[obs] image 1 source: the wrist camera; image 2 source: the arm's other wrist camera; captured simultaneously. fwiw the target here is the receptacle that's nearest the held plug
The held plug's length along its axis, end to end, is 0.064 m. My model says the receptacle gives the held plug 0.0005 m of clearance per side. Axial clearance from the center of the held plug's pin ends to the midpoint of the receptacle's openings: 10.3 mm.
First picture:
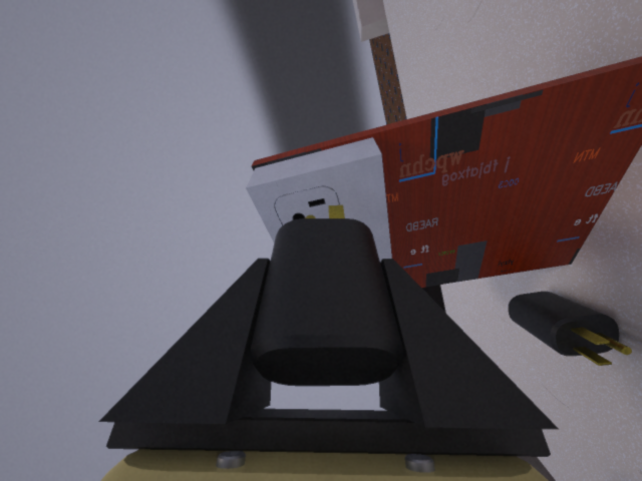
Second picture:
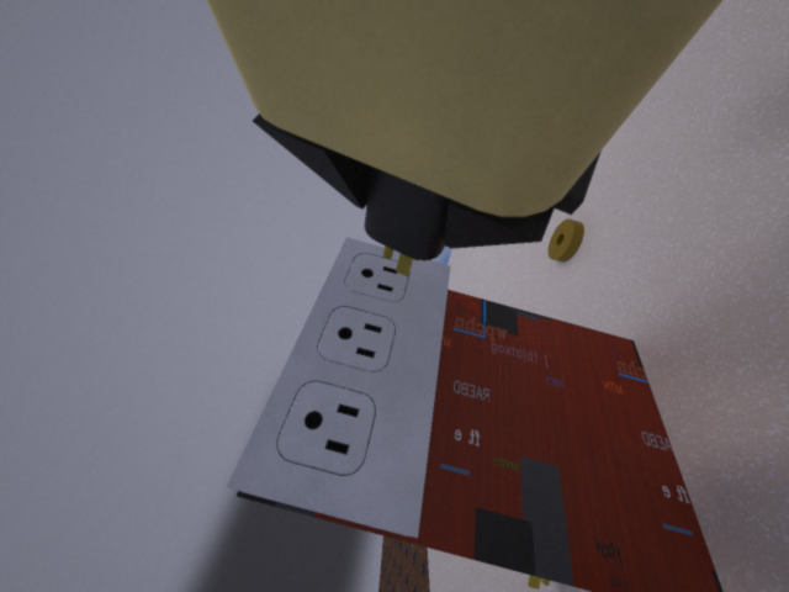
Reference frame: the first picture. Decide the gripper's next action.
Twist the held plug 14.1° anticlockwise, as seen from its back end. Shift the held plug 6 mm to the left and 6 mm further from the camera. Then guide it straight in.
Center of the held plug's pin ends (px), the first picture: (323, 218)
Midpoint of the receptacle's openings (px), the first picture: (310, 215)
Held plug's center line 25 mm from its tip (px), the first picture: (324, 257)
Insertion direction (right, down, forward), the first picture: [0.00, -0.65, 0.76]
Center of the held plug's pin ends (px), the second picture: (397, 261)
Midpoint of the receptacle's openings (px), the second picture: (378, 276)
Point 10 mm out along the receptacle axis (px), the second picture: (381, 262)
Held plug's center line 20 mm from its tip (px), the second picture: (406, 230)
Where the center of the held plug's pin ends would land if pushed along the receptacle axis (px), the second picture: (394, 274)
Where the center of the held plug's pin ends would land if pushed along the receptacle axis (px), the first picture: (323, 206)
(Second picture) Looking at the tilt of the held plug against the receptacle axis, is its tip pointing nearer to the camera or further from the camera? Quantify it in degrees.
0.0°
